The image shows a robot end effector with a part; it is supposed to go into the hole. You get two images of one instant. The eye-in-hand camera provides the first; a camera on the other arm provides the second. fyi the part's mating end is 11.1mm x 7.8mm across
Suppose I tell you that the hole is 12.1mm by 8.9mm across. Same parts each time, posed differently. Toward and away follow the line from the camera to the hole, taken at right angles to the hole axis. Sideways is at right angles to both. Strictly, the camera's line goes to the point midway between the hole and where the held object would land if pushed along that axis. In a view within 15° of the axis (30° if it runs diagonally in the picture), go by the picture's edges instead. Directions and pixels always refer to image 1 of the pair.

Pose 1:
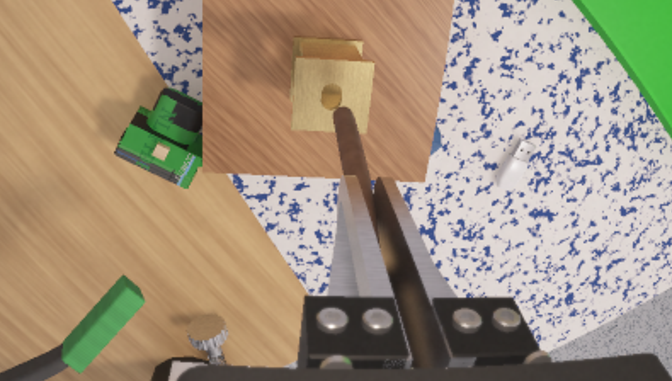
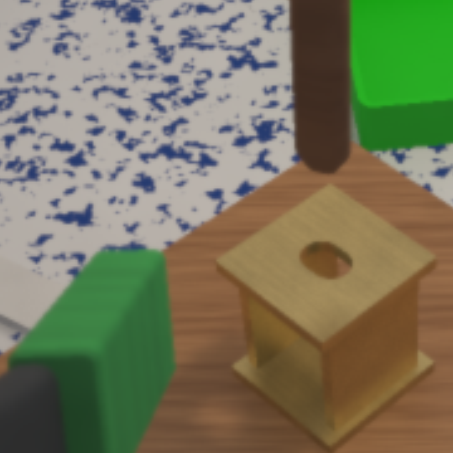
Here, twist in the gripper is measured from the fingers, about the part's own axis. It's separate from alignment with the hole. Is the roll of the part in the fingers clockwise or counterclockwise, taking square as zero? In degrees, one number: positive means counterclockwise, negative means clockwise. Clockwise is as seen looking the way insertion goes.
+27.6
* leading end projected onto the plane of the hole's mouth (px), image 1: (337, 93)

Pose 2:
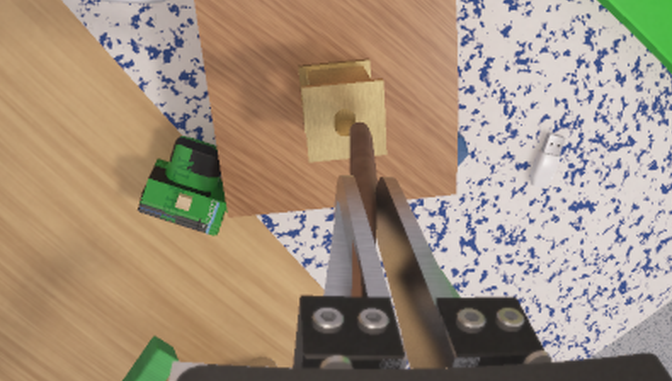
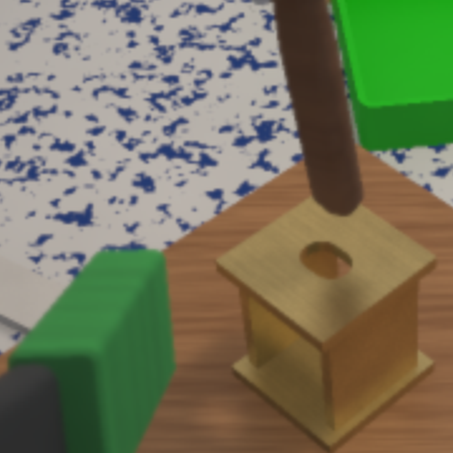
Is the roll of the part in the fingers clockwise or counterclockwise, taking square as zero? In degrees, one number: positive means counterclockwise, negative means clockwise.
+26.7
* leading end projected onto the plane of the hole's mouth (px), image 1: (356, 121)

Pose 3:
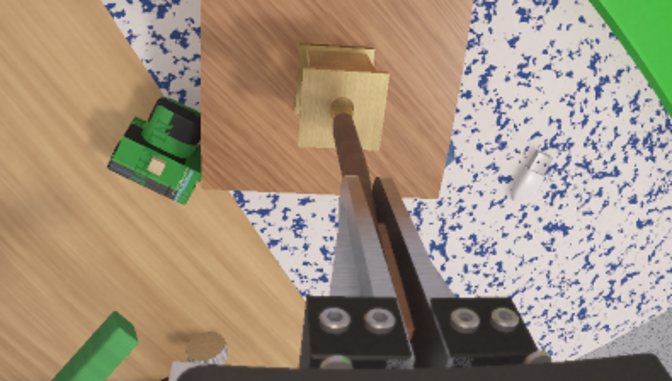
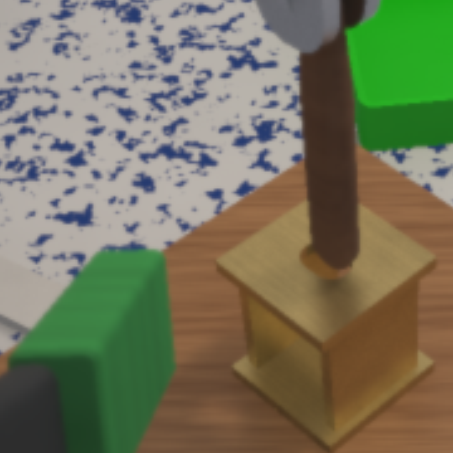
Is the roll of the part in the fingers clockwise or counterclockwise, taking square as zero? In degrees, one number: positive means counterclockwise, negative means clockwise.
0.0
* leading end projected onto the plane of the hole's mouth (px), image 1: (340, 119)
